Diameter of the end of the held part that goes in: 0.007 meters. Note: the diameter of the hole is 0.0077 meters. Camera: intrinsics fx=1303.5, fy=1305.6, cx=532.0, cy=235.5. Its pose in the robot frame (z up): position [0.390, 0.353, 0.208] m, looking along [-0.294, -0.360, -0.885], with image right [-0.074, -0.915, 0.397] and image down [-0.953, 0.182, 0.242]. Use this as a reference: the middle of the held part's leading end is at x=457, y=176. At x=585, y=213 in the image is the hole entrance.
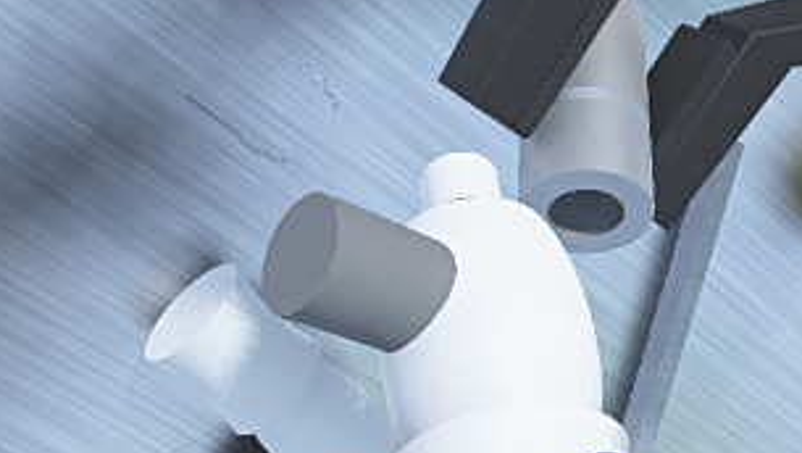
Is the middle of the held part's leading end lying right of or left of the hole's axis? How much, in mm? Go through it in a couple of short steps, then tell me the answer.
Leading end at x=457, y=176, hole at x=585, y=213
Gap along the axis ≈ 3.4 mm
Pushed straight in, it lands at x=459, y=147
Its miss has a component of 127.3 px left
Scale that way ≈ 10.44 px/mm
Offset = 127.3 / 10.44 = 12.2 mm
So: 12.2 mm left

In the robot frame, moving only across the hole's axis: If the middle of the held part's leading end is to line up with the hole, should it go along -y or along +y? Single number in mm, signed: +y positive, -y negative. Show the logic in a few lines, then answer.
Move right ≈ 12.2 mm, along [-0.09, -0.91, 0.40]
Move farther from the camera ≈ 9.6 mm, along [-0.80, -0.17, -0.57]
y: 12.2 × -0.91 + 9.6 × -0.17 = -12.7 mm
So: -12.7

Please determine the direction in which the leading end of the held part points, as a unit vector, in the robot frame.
[0.60, -0.20, -0.78]

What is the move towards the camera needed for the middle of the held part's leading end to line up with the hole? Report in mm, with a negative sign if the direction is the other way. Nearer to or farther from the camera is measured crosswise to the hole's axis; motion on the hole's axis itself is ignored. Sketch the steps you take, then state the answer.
Leading end at x=457, y=176, hole at x=585, y=213
Gap along the axis ≈ 3.4 mm
Pushed straight in, it lands at x=459, y=147
Its miss has a component of 63.3 px closer to the camera
Scale that way ≈ 6.58 px/mm
Offset = 63.3 / 6.58 = 9.6 mm
So: -9.6

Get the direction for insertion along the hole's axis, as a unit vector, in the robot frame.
[0.59, -0.37, -0.72]

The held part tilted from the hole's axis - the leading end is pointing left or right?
Left
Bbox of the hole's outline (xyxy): [547, 189, 624, 236]
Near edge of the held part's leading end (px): x=456, y=151
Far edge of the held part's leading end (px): x=459, y=200
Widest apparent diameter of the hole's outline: 78 px
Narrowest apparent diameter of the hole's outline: 47 px
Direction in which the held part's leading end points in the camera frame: [-0.17, -0.79, 0.59]
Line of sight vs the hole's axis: 52°
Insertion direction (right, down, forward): [0.01, -0.80, 0.60]
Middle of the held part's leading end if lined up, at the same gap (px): x=586, y=241
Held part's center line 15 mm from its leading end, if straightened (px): x=449, y=314
